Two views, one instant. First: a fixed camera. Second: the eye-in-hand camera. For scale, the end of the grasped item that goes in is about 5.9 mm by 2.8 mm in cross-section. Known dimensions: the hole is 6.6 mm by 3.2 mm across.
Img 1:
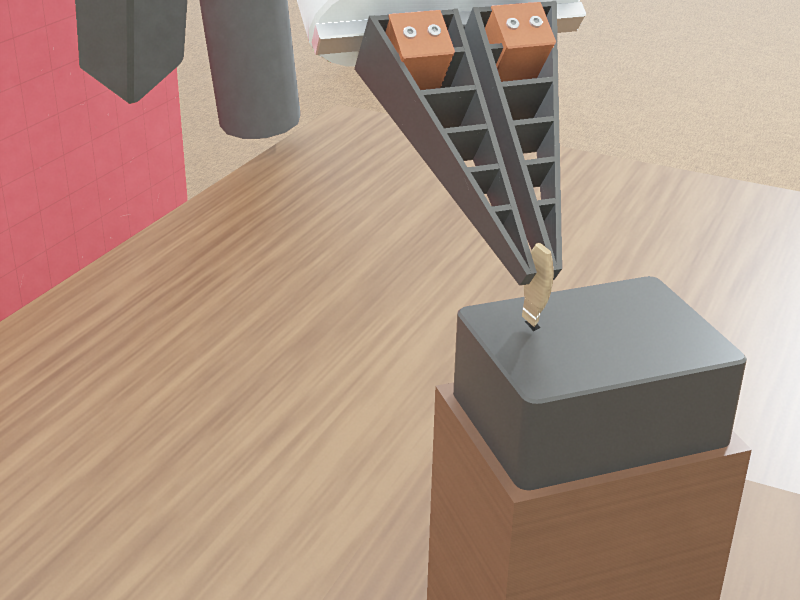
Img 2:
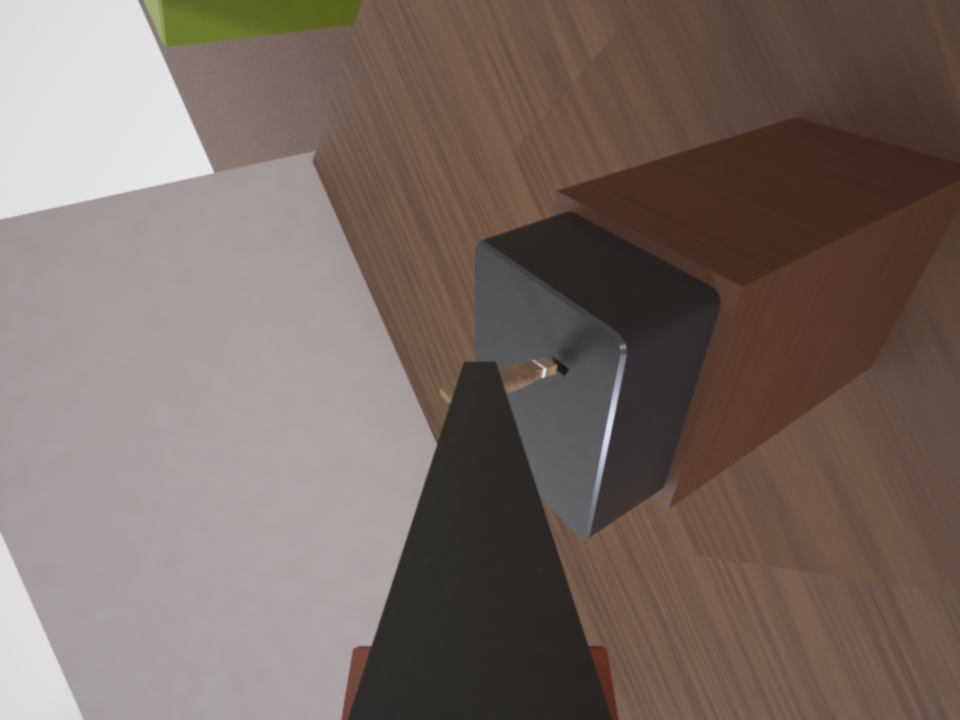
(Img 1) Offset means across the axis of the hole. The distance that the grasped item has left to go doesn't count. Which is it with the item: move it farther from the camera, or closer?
Move it farther from the camera, 1 mm.
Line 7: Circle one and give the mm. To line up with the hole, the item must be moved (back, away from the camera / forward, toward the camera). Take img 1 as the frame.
Back, away from the camera, 1 mm
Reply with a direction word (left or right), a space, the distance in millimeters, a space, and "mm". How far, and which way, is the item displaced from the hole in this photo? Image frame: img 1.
left 1 mm
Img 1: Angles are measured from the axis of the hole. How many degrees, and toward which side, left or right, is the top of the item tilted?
3 degrees, right
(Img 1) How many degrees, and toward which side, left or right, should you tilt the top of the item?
3 degrees, left
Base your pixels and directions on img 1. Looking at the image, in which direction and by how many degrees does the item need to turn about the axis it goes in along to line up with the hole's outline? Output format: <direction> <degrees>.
clockwise 17
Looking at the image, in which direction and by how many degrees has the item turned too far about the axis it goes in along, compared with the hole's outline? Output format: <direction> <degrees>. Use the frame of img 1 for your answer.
counterclockwise 17
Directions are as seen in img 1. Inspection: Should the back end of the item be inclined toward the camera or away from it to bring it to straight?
The back end should be inclined 10° away from the camera.
